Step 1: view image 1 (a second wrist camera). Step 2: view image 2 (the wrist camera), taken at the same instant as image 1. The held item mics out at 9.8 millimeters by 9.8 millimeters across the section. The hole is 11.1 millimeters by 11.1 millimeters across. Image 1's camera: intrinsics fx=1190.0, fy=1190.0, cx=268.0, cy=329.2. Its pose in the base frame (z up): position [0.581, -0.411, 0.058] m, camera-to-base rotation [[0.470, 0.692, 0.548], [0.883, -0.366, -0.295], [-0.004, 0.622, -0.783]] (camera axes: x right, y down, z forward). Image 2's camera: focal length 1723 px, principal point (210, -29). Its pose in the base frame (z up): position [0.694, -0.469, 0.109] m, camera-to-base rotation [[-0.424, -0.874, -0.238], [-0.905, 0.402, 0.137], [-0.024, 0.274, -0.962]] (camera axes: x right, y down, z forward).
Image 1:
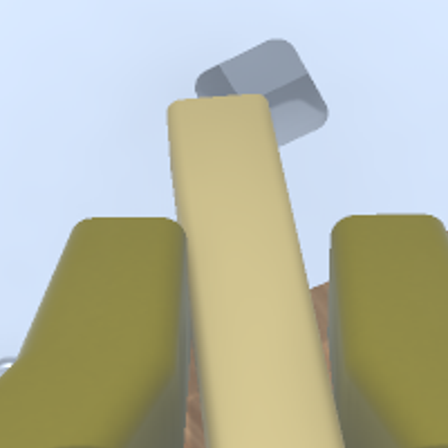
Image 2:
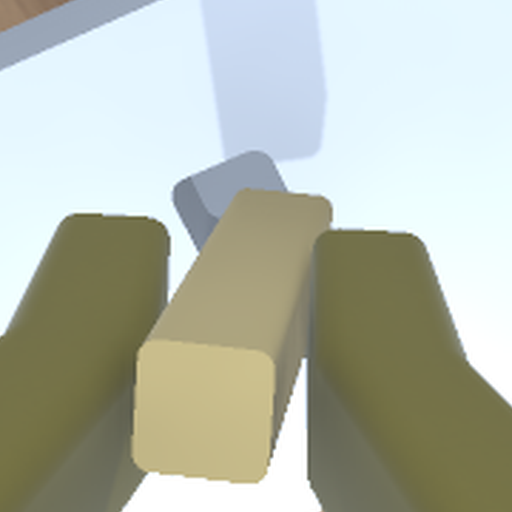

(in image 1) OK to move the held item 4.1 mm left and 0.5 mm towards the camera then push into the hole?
Not yet. That move goes the wrong way. Tilt the held item's tail end 9° left and 9° towards the camera, pivoting on its tip. Twist it 28° counterclockwise, as seen from its tail end. Shift the held item 4.1 mm right and 0.5 mm towards the camera. Then guide it straight in.
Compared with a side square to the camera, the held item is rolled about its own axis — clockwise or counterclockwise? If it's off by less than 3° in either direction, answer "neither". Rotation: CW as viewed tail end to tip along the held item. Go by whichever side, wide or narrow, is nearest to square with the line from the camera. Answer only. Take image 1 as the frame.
Clockwise
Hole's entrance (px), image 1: (262, 100)
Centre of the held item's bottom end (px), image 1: (218, 137)
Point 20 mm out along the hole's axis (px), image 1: (260, 207)
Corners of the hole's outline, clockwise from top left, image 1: (187, 80), (285, 31), (335, 121), (240, 165)
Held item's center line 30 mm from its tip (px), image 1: (259, 372)
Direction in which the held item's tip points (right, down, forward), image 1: [-0.14, -0.74, 0.66]
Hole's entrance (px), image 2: (237, 212)
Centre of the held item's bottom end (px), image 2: (280, 240)
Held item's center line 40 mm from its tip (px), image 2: (218, 377)
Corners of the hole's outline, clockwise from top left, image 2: (164, 186), (265, 144), (310, 237), (211, 278)
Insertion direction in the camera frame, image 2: [0.02, -0.27, 0.96]
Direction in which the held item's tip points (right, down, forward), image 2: [0.15, -0.10, 0.98]
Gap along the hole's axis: 6.9 mm
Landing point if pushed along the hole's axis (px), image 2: (279, 211)
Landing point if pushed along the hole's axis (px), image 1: (221, 103)
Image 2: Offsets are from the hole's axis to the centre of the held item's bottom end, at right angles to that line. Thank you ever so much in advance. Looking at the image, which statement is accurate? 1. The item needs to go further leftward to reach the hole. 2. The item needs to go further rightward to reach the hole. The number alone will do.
1
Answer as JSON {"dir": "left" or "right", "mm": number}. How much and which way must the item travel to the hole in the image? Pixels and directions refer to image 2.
{"dir": "left", "mm": 4.2}
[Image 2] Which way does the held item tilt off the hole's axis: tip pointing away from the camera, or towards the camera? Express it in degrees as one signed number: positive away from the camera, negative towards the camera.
10
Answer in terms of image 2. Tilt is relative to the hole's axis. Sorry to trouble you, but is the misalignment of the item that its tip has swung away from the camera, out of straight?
Yes
